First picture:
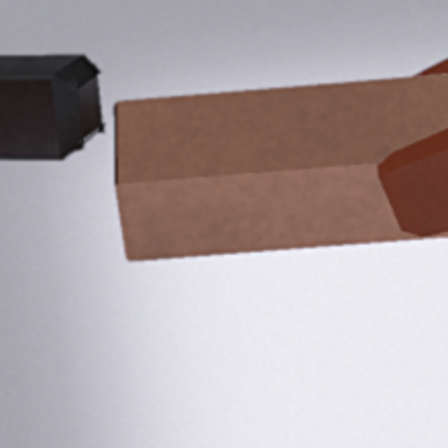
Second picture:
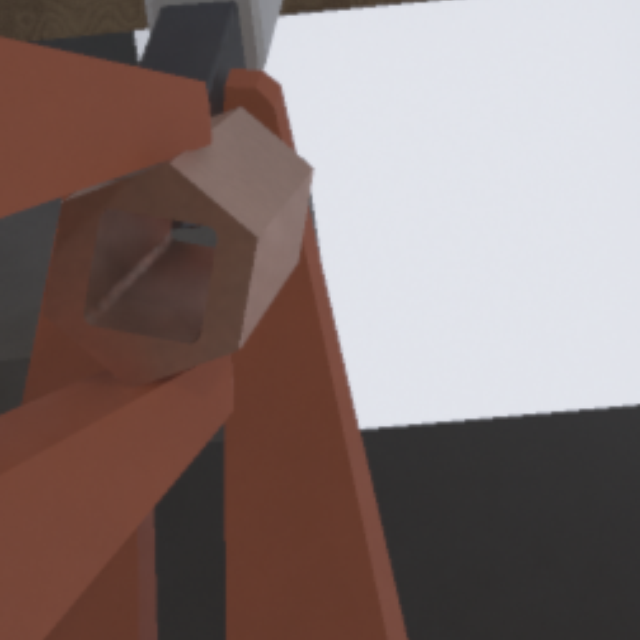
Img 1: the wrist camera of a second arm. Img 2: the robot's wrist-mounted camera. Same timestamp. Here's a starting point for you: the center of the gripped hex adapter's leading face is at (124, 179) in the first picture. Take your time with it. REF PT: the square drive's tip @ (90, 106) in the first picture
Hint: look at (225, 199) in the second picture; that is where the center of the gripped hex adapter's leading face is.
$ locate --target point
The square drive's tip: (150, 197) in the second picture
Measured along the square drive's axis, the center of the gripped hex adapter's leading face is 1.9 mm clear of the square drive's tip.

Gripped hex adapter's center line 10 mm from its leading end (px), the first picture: (263, 168)
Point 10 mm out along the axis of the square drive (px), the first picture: (222, 106)
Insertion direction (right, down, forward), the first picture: [-0.93, 0.03, 0.35]
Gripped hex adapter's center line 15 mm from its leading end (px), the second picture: (191, 234)
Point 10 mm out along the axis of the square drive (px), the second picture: (129, 262)
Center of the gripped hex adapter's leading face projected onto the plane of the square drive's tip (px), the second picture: (228, 188)
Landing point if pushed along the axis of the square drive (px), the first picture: (100, 178)
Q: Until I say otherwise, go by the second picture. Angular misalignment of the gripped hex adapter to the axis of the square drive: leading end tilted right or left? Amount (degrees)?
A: 6 degrees right
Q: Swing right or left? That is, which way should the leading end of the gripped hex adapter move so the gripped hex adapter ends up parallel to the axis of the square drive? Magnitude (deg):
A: 6 degrees left
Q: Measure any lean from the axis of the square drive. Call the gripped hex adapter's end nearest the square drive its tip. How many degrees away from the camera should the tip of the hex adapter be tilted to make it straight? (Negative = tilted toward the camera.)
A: -16°
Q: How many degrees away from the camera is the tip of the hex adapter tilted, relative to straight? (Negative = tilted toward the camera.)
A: 16°
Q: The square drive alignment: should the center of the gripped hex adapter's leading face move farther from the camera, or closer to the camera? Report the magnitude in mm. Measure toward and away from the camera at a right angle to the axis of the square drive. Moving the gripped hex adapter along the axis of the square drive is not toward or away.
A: 2.3 mm farther
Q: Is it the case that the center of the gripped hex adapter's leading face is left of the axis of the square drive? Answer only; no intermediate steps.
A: No
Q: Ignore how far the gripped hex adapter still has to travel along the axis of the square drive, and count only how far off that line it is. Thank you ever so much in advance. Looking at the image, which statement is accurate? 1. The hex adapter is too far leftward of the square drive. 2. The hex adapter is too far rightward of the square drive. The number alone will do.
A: 2
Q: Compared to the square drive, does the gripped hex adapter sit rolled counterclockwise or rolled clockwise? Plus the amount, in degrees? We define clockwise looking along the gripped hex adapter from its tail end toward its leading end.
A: 15 degrees clockwise
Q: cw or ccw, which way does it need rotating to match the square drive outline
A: ccw
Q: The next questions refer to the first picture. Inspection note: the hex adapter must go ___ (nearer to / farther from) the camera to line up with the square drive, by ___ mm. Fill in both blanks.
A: Nearer to, 1.9 mm
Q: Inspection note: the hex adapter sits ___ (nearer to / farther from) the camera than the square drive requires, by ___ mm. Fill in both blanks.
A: Farther from, 1.9 mm
